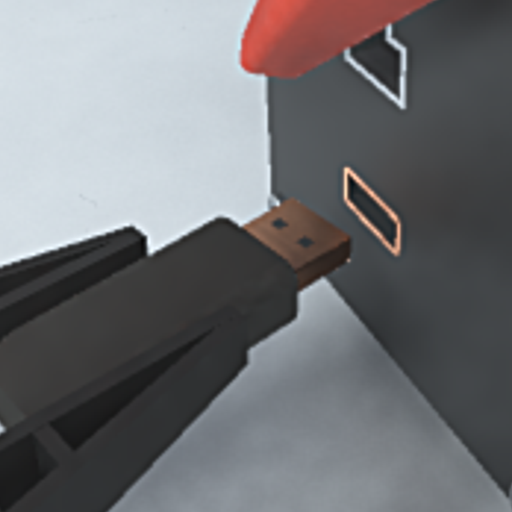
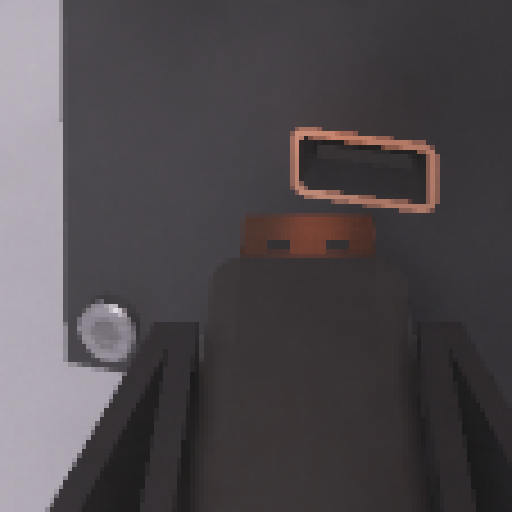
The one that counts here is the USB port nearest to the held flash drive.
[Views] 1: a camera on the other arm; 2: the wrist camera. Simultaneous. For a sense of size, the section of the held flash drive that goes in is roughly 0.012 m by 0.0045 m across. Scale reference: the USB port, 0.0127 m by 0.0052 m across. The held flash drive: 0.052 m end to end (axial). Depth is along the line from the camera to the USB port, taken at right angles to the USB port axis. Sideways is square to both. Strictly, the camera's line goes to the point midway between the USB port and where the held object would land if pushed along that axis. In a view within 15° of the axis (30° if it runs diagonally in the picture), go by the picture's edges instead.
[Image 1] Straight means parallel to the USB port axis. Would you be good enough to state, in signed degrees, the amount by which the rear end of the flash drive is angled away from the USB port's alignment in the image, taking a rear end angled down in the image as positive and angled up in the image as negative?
+9°
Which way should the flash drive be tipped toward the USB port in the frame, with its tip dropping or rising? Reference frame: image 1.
dropping
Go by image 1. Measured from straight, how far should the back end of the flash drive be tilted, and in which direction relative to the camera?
12°, away from the camera
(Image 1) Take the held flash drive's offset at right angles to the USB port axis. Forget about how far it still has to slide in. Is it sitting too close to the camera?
No
